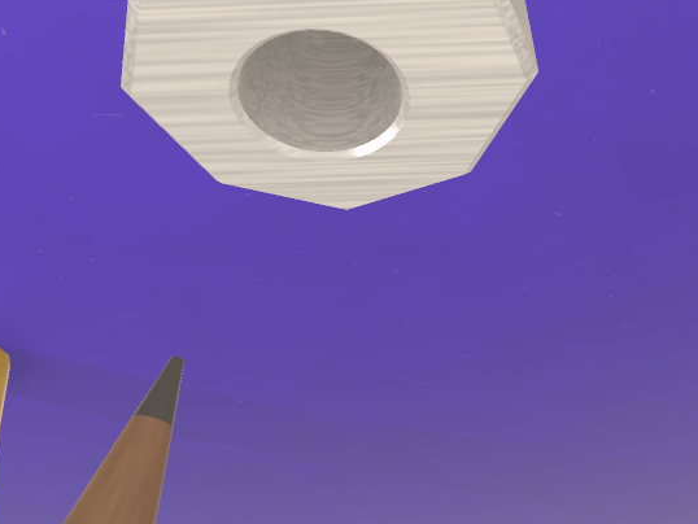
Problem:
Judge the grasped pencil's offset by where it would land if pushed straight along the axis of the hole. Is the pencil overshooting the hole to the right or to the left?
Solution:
left

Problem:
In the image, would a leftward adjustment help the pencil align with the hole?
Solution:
No

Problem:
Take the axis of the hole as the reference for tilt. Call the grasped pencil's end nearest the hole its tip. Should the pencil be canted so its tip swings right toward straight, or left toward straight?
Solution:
Left

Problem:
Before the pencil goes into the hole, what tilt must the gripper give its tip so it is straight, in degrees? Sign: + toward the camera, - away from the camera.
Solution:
-4°
